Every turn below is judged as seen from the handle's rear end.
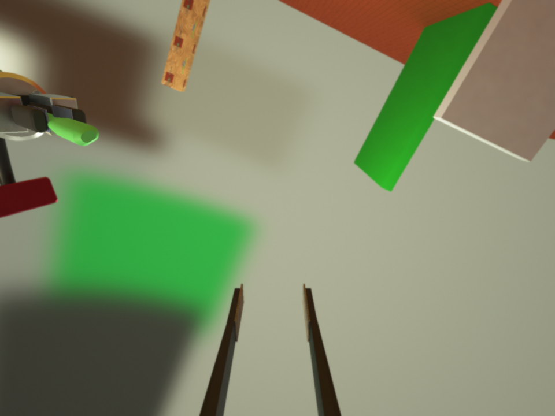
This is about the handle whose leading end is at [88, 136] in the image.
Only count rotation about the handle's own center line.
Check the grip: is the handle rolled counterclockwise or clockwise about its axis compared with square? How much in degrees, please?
Clockwise, 28.4 degrees

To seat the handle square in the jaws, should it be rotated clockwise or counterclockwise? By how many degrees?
Counterclockwise, 28.4 degrees
